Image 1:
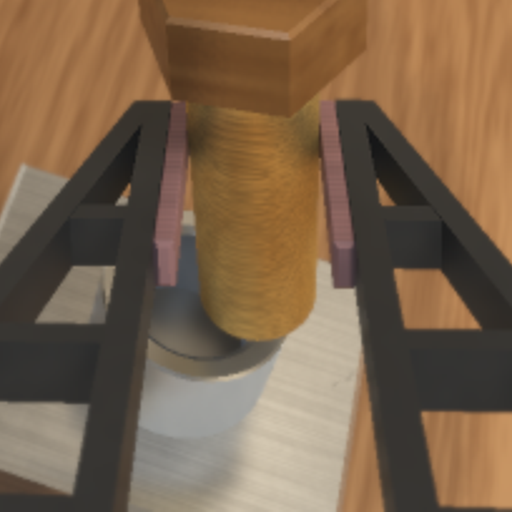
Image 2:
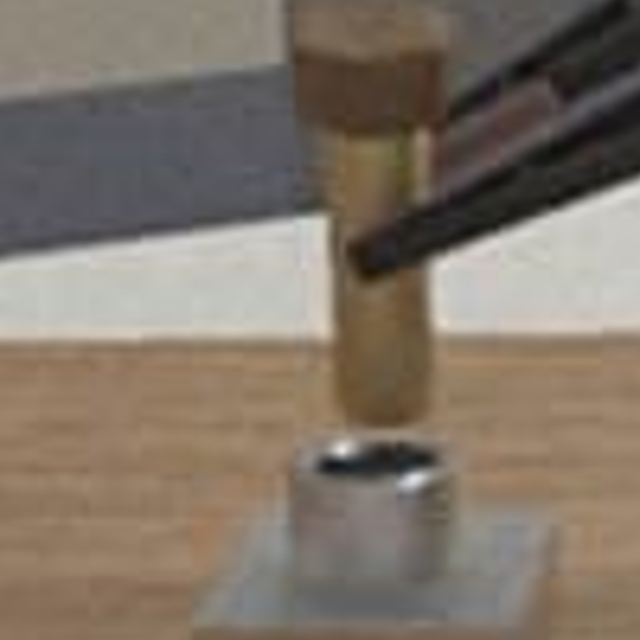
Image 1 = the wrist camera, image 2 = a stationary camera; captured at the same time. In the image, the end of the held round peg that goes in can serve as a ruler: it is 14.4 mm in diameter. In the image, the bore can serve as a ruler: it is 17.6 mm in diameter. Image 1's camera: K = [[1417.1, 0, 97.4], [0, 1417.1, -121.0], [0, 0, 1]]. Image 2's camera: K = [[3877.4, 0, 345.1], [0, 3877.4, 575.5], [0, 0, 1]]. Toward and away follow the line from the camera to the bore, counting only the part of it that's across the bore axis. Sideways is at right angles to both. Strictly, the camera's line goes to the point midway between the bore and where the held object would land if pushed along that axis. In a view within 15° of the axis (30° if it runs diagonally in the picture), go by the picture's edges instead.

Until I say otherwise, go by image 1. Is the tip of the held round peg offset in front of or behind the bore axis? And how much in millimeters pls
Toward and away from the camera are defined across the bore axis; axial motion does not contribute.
in front, 0.5 mm

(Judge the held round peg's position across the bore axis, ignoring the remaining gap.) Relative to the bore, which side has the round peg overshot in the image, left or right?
Right

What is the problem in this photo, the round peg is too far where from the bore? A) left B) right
B

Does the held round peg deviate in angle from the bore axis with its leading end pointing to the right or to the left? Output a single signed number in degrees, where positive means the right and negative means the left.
12.7

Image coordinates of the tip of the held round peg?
(257,288)

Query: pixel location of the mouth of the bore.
(197,290)

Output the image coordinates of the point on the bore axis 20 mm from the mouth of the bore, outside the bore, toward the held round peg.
(228,197)

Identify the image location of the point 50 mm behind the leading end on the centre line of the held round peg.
(249,5)

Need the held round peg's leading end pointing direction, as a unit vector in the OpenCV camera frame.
[0.09, 0.76, 0.65]

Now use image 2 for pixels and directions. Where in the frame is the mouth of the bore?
(373,459)

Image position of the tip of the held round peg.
(385,406)

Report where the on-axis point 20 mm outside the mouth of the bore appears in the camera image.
(366,320)

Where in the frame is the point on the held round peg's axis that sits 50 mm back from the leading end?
(372,76)

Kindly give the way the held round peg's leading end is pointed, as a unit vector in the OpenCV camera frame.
[0.04, 0.86, 0.50]

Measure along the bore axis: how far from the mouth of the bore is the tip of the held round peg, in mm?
5.9 mm

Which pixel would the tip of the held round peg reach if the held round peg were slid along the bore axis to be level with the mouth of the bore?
(387,446)

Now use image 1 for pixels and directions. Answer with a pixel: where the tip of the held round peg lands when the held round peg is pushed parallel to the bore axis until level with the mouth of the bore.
(247,314)

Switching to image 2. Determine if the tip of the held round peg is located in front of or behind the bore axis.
behind

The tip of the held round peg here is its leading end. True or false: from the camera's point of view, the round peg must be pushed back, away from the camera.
False

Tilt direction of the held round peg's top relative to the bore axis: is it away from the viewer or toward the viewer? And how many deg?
toward, 13.2 degrees

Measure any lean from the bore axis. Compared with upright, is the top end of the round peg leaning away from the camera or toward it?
toward
